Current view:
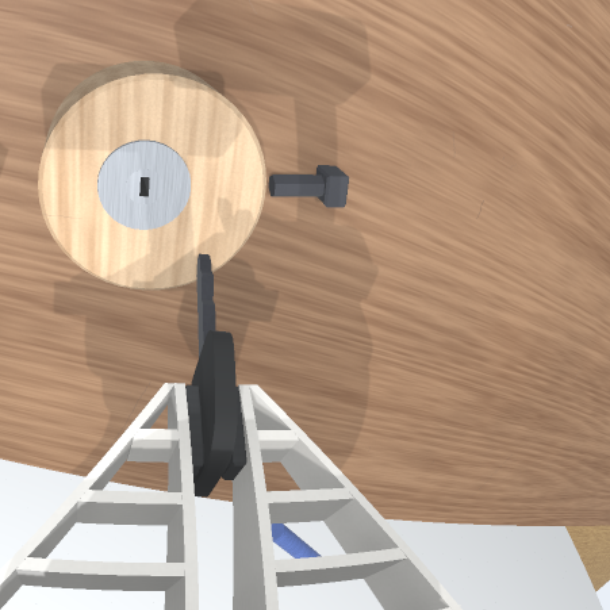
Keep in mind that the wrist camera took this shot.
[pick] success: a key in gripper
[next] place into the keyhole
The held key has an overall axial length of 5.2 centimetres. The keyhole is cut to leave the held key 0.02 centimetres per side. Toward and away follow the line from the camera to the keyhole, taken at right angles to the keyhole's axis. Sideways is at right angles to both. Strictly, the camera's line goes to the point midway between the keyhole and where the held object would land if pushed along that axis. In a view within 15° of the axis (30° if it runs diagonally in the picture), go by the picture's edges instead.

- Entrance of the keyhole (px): (144, 186)
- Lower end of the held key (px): (203, 257)
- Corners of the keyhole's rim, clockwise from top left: (140, 177), (149, 177), (148, 196), (139, 196)
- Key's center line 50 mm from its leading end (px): (208, 469)
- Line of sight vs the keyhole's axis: 21°
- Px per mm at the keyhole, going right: 3.1
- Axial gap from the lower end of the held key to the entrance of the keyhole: 56.6 mm
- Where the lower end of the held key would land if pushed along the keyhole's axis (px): (170, 173)

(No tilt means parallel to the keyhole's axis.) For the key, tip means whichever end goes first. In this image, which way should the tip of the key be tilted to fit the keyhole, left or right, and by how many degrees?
Left, 11 degrees

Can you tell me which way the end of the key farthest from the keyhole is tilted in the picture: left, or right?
Left

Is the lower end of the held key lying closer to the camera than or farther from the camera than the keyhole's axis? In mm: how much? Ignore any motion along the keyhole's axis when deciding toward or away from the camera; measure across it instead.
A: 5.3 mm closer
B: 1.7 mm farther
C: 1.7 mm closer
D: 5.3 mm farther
C

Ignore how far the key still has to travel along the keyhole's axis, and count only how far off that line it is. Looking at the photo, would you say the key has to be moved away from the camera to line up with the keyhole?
Yes

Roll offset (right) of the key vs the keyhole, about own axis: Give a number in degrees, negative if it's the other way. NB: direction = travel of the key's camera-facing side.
0

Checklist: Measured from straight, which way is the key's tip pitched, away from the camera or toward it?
The tip is pitched 14° toward the camera.
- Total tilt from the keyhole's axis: 17°
